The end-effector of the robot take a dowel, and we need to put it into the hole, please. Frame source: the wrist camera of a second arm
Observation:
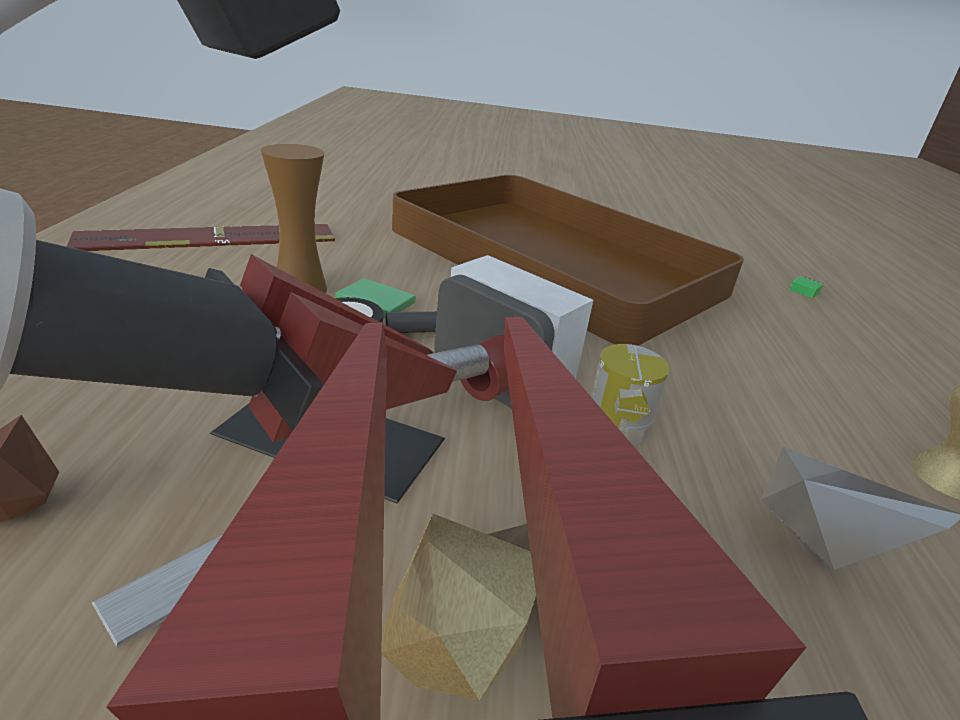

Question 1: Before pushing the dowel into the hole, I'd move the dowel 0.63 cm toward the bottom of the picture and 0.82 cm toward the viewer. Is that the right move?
Not yet. That move goes the wrong way. Tilt the dowel's rear end 11 deg toward the bottom of the picture and 2 deg toward the viewer, pivoting on its tip. Shift the dowel 0.63 cm toward the bottom of the picture and 0.82 cm away from the viewer. Then push it straight in.
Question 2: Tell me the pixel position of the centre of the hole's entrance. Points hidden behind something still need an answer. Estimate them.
[477, 375]
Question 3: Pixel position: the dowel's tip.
[478, 359]
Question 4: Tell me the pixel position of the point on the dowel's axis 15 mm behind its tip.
[452, 365]
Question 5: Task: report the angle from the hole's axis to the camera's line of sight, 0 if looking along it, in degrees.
48 deg
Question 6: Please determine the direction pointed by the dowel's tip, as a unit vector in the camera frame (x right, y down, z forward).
[0.75, -0.17, 0.64]
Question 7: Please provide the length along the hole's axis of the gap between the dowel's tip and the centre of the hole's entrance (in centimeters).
0.19 cm
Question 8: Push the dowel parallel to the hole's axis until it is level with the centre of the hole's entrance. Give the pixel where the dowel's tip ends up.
[481, 358]
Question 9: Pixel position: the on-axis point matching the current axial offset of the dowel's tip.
[474, 377]
